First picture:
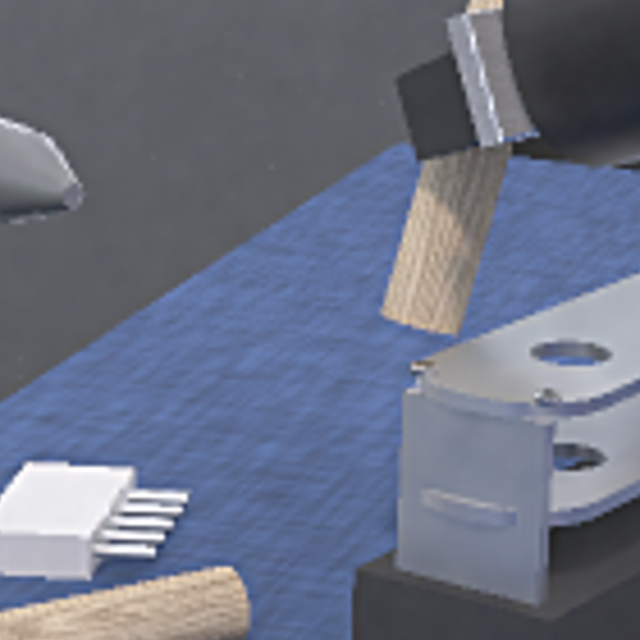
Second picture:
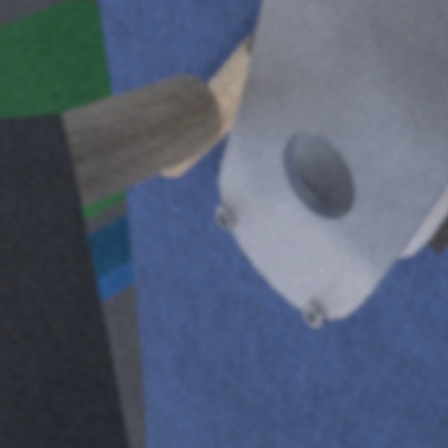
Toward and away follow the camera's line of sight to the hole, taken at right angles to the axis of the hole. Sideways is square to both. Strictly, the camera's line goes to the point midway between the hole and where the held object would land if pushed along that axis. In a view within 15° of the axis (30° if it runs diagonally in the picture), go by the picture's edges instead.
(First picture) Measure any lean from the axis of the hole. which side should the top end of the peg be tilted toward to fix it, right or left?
left
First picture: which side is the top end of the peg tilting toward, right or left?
right
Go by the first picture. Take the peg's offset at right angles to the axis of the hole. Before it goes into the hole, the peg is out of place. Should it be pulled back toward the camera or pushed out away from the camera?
Pulled back
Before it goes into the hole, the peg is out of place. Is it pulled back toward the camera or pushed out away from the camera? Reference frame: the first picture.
Pushed out
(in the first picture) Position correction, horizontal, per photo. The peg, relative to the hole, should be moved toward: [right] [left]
Right
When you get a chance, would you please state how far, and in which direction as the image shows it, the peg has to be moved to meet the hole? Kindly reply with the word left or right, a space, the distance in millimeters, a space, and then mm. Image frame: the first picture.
right 29 mm
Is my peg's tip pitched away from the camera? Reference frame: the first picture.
No.
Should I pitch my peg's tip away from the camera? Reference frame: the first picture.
Yes.
